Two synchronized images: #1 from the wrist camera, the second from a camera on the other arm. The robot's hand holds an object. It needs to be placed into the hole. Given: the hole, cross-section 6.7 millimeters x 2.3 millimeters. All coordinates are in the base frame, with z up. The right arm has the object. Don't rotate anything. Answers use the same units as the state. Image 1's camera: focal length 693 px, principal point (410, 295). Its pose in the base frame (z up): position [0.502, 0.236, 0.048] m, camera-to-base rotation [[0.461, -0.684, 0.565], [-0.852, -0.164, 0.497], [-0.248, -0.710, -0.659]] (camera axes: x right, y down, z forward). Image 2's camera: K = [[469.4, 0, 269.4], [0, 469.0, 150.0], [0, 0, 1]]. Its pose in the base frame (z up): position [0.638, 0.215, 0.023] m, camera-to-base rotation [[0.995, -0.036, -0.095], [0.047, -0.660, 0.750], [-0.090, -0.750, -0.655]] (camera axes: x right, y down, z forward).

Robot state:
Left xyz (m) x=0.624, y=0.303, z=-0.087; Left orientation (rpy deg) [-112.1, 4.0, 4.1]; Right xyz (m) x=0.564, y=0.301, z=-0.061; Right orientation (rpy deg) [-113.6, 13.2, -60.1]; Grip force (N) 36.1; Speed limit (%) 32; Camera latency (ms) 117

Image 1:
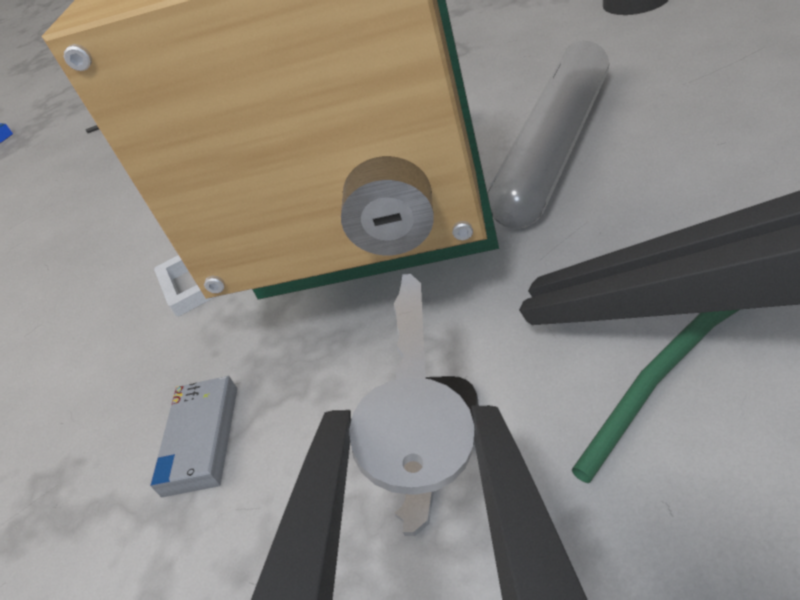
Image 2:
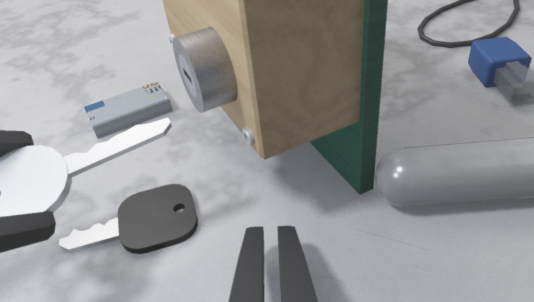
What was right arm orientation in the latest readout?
[-113.6, 13.2, -60.1]
